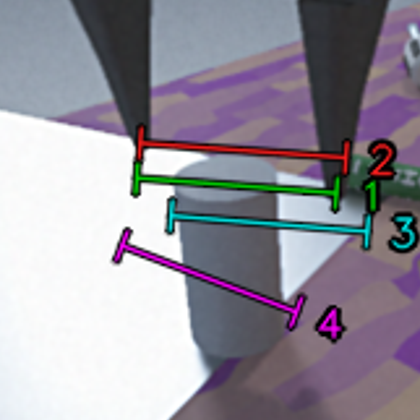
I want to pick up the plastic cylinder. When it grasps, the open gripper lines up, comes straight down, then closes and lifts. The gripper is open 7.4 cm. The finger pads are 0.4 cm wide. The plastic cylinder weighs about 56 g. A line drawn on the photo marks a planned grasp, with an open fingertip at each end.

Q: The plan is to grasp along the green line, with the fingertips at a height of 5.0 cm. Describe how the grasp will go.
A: A finger catches its edge, and pushes it aside.
